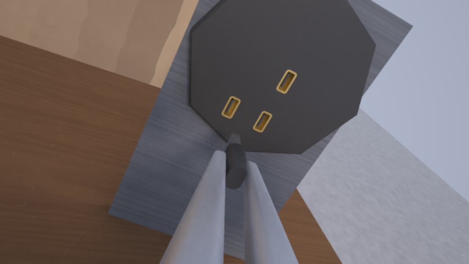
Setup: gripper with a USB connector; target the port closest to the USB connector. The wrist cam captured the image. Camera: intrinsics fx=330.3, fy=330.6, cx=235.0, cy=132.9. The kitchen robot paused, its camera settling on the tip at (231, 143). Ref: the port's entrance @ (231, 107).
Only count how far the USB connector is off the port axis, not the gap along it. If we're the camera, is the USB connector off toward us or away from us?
away from us

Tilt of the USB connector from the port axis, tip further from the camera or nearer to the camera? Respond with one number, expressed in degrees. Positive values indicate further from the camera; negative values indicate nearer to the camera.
-2

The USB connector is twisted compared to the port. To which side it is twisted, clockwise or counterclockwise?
Counterclockwise

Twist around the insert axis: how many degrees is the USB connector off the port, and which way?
5°, counterclockwise
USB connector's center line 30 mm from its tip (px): (235, 176)
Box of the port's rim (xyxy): [223, 97, 239, 117]
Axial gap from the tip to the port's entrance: 3.9 cm
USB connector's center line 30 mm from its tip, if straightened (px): (232, 174)
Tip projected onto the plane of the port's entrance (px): (230, 113)
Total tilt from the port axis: 3 deg
